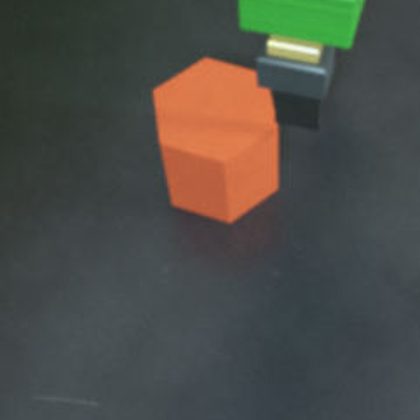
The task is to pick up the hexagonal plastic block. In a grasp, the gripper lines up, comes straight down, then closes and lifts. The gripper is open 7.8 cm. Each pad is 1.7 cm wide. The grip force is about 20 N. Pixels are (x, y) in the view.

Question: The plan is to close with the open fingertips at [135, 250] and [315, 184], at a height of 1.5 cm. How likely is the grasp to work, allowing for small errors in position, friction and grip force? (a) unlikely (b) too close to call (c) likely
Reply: a
